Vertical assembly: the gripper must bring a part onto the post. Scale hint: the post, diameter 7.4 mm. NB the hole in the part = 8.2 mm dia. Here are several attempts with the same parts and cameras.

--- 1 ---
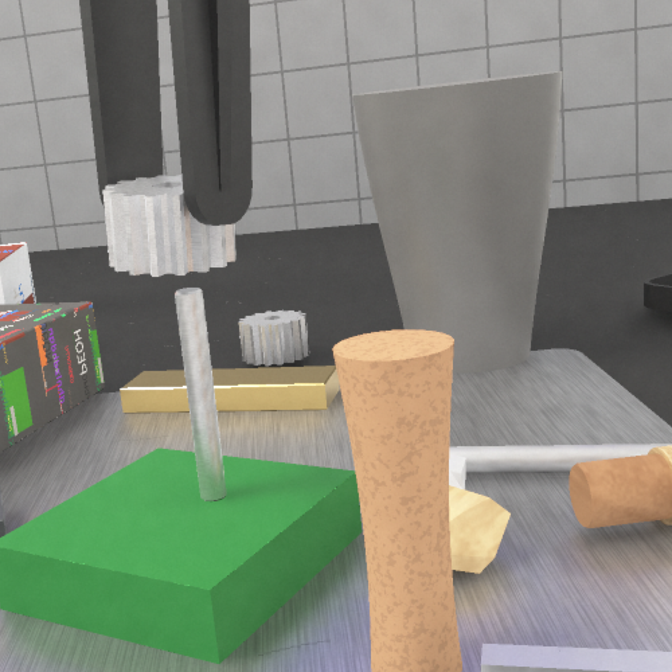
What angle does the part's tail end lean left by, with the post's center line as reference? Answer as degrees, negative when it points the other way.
-3
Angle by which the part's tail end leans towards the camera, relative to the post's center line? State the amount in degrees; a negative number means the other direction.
5
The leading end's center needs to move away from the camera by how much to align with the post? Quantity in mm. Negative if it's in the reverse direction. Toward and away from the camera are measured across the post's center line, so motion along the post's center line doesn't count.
2
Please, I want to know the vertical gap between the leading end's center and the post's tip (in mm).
9 mm

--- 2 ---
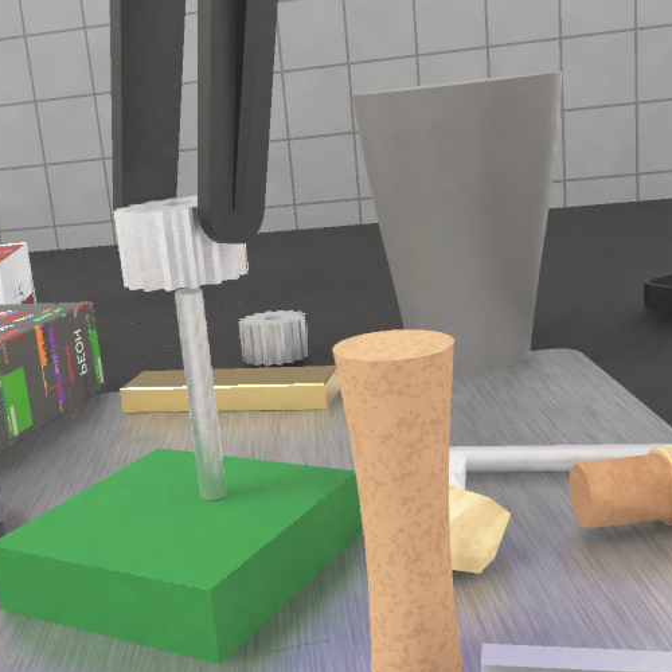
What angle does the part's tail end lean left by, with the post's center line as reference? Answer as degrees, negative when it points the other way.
0
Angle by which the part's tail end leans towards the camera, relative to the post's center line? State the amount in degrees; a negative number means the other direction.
0
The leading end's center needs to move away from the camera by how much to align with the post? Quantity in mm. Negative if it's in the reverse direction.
0
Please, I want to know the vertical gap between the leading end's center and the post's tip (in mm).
3 mm

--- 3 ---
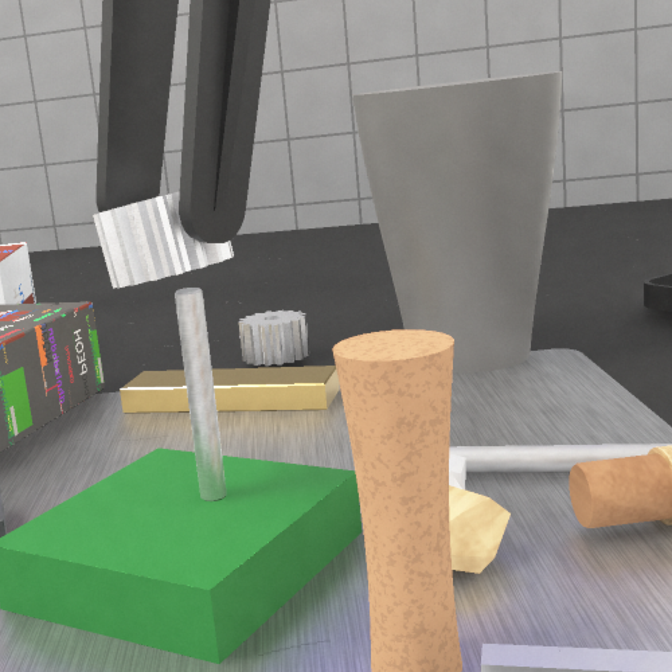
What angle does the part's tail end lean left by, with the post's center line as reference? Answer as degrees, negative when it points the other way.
8
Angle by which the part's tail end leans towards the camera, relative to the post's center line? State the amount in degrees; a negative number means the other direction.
-6
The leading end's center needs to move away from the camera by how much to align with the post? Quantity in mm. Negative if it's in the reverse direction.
-1
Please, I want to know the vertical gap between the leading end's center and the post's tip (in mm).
5 mm

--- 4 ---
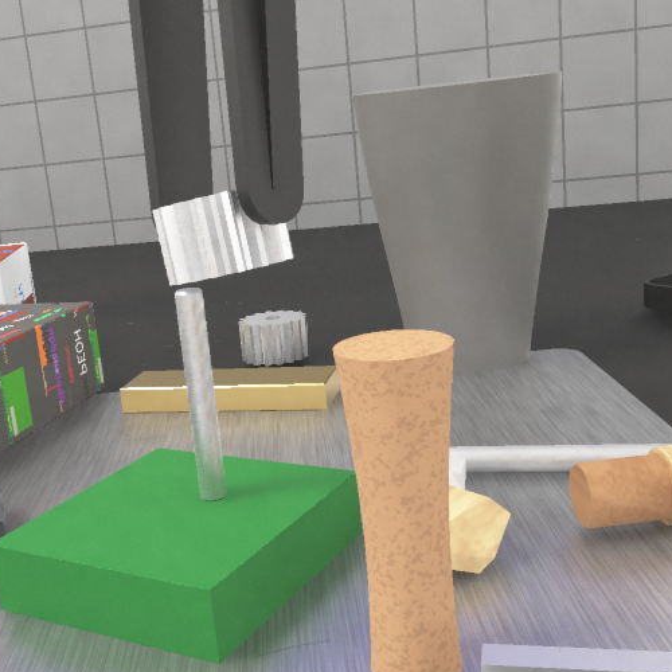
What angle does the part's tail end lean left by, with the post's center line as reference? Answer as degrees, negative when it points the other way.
6
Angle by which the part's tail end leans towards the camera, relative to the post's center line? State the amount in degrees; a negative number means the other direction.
-7
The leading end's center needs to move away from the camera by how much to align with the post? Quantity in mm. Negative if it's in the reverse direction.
5
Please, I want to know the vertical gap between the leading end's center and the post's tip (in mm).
4 mm

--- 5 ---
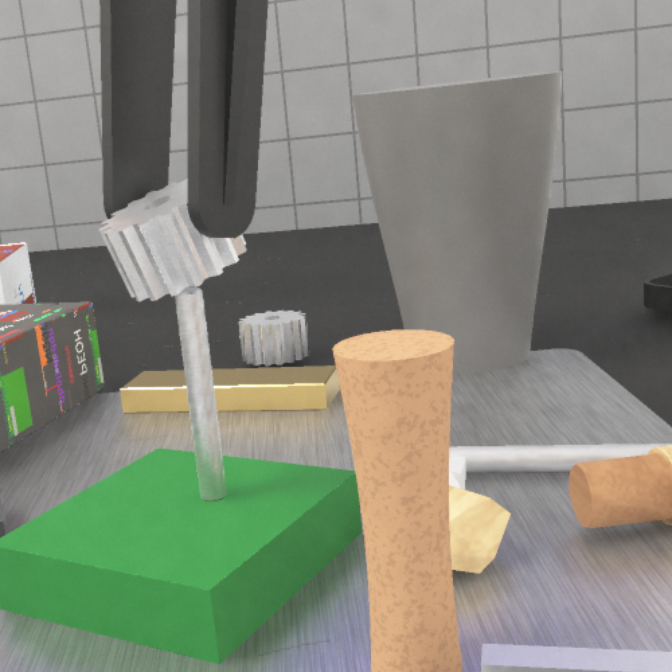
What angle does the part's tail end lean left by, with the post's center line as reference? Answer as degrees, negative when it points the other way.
17
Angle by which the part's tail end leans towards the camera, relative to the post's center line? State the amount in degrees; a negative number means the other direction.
7
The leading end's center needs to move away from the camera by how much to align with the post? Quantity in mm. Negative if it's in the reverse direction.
1
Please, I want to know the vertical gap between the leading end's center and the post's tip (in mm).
5 mm

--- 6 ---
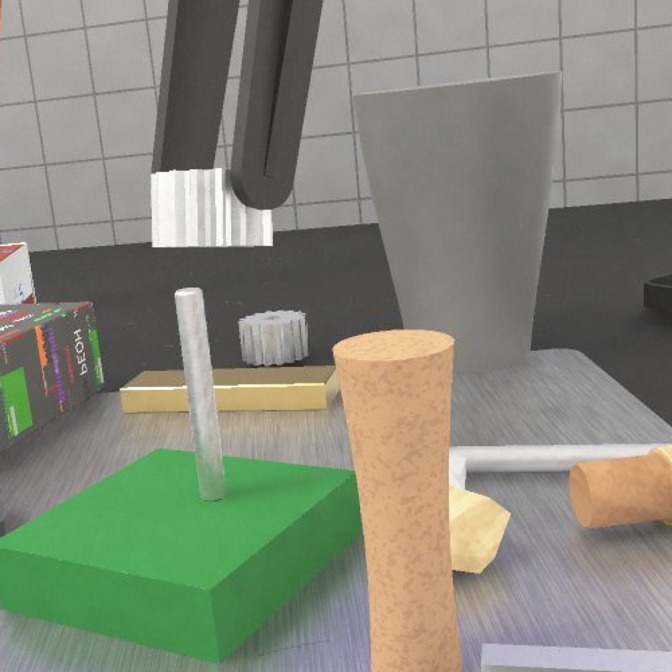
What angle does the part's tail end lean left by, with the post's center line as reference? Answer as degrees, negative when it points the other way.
-6
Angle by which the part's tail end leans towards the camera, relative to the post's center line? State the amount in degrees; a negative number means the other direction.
-9
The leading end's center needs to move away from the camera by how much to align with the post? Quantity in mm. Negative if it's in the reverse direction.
-13
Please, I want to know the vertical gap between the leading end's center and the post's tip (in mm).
9 mm

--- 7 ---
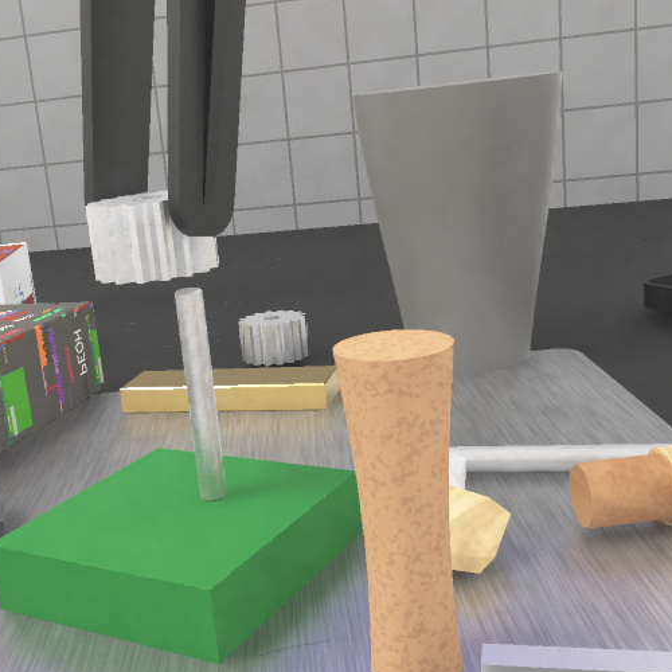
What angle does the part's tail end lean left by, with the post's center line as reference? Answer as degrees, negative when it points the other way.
0
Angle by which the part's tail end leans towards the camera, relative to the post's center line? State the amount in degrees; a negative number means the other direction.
0
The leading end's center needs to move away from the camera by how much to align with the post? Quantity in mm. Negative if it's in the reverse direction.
-4
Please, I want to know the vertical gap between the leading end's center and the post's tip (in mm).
5 mm

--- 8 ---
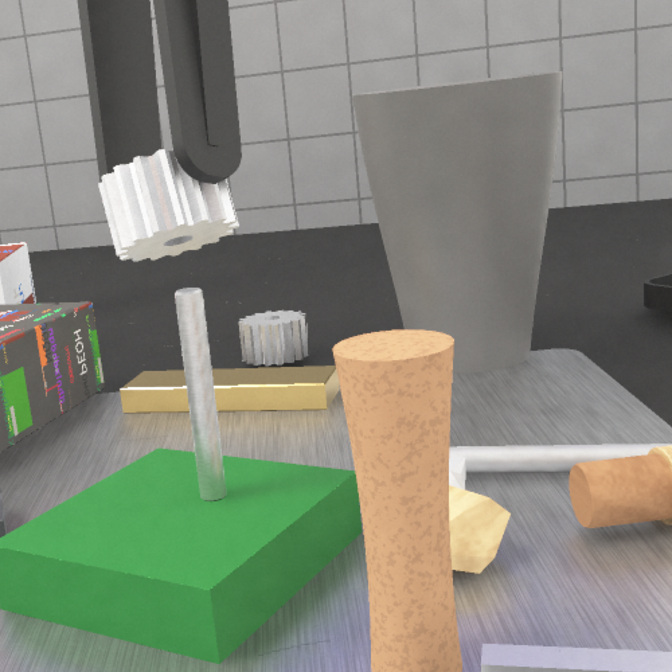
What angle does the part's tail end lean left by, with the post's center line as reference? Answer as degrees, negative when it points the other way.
8
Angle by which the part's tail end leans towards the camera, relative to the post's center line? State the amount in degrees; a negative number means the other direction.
-21
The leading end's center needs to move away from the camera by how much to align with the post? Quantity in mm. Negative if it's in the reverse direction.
-1
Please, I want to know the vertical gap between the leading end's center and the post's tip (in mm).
13 mm
